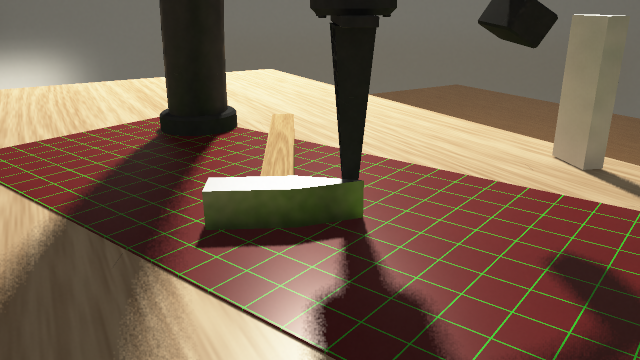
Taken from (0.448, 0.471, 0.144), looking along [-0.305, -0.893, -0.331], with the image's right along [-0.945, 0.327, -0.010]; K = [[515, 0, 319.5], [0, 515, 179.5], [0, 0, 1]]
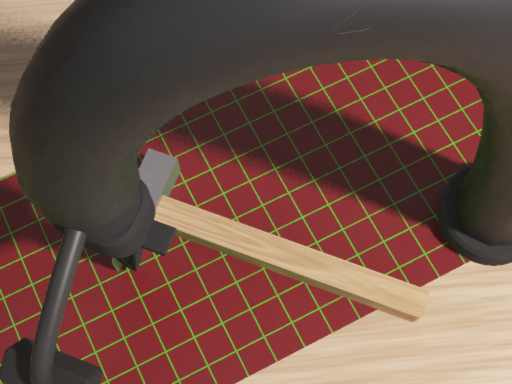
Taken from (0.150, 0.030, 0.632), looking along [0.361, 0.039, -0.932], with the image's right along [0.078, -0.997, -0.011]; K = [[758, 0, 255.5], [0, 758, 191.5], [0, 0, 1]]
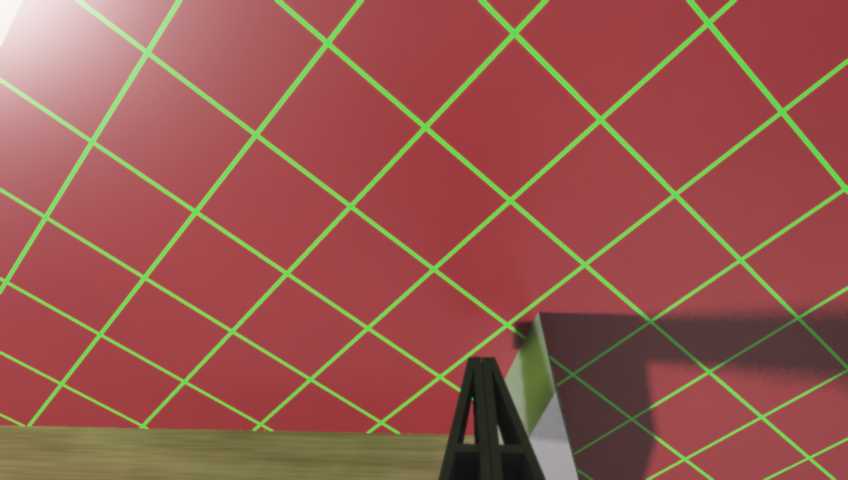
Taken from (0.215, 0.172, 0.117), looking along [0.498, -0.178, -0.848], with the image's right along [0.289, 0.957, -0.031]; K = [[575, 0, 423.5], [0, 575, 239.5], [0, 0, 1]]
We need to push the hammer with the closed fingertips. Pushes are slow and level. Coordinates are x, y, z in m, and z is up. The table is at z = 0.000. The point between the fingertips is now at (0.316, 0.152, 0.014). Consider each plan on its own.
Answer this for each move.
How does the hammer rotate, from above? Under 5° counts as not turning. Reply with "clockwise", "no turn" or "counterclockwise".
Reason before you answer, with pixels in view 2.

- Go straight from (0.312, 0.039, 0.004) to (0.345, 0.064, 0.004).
Center of mass: (163, 208)
Path: (268, 282) to (242, 243)
Looking along the push, its line passes 0.041 m right of the center of mass.
Pushing on the right turns it counterclockwise.
Answer: counterclockwise

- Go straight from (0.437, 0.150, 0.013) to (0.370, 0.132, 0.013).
Center of mass: (163, 208)
Path: (155, 136) to (166, 207)
Looking along the push, its line passes 0.003 m left of the center of mass.
That leaves almost no lever to turn it.
Answer: no turn
